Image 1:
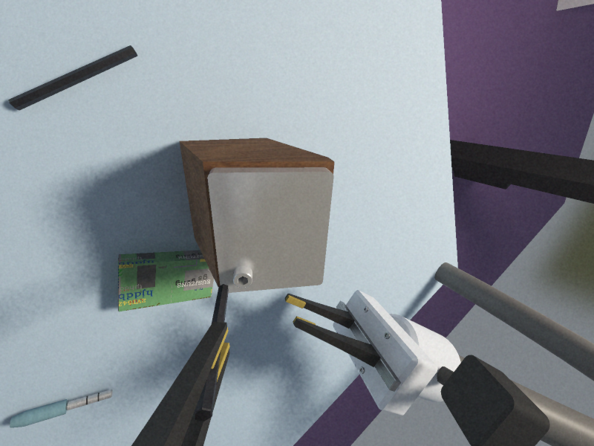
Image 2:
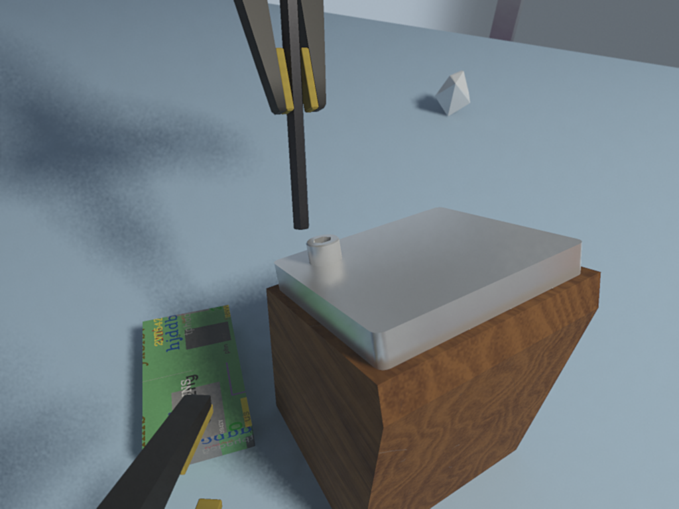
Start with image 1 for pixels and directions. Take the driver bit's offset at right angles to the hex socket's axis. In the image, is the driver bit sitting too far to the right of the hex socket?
No
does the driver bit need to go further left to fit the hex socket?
no
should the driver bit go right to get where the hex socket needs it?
yes
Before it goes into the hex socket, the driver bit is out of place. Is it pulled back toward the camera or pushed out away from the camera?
Pushed out
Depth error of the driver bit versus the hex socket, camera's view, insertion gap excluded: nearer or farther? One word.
farther
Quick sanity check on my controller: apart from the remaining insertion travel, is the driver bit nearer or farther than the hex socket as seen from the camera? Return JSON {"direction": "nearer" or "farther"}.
{"direction": "farther"}
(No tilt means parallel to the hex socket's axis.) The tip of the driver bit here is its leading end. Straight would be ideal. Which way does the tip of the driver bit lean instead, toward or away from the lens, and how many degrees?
Away from the lens, 8°
